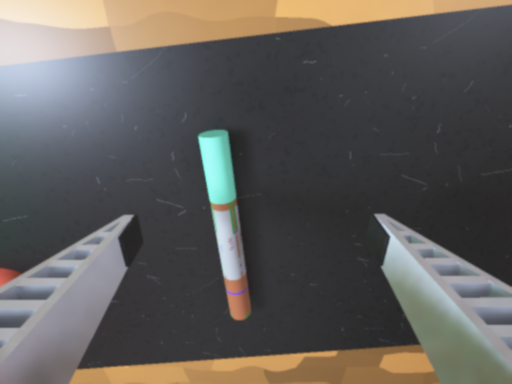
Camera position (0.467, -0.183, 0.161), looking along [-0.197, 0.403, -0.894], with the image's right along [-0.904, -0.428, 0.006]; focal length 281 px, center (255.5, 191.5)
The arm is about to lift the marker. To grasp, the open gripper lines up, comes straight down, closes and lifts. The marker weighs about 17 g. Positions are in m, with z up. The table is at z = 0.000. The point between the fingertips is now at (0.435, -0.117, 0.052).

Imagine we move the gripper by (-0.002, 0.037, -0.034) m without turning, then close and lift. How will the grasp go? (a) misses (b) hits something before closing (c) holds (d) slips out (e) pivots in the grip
a

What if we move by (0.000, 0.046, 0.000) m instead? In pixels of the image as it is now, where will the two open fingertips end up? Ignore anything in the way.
(118, 294) and (316, 293)

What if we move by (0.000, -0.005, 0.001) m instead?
(143, 221) and (374, 220)

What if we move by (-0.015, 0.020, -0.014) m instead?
(167, 252) and (359, 251)

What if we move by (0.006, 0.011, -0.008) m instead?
(128, 232) and (337, 231)
